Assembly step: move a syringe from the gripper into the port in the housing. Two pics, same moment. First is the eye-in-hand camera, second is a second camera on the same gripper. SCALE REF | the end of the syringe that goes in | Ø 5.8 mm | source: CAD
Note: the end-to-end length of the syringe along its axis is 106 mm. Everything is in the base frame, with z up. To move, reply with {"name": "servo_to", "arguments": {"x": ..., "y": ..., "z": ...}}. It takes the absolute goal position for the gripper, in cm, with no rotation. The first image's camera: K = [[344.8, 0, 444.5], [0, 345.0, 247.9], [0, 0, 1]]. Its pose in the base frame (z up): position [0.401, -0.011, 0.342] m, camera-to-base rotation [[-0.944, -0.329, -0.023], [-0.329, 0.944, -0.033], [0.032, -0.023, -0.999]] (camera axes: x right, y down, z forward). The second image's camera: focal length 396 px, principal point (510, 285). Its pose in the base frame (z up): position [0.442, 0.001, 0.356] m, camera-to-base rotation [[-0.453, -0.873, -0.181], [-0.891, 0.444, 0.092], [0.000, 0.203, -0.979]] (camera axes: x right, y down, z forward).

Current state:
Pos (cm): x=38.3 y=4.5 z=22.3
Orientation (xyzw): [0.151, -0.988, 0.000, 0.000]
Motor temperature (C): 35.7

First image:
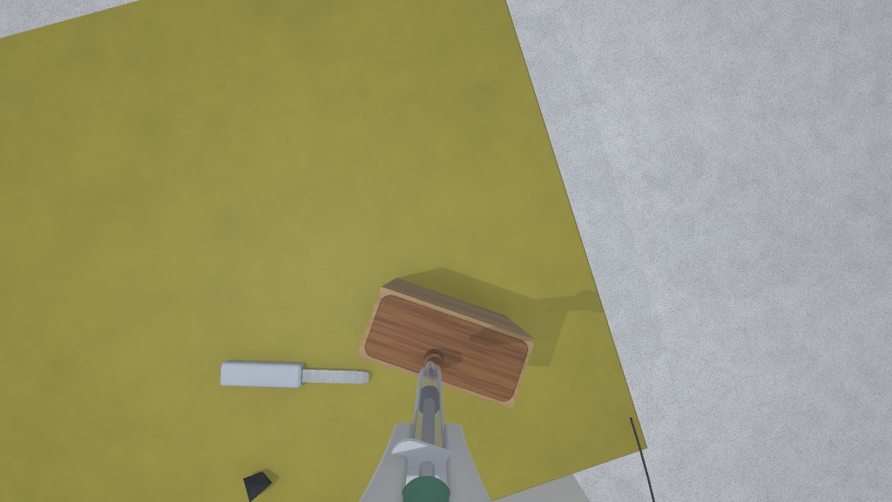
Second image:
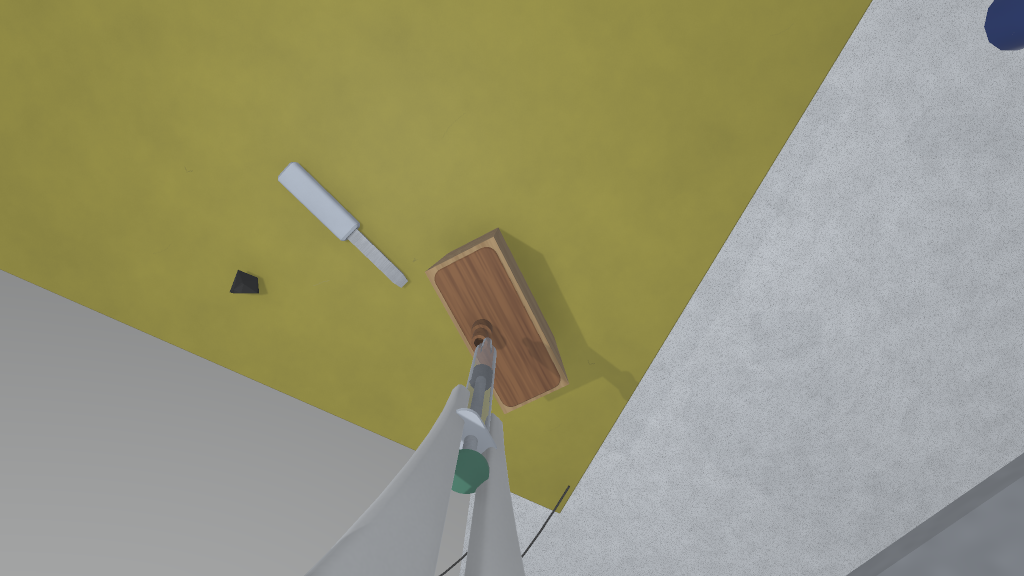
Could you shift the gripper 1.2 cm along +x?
{"name": "servo_to", "arguments": {"x": 39.5, "y": 4.5, "z": 22.3}}
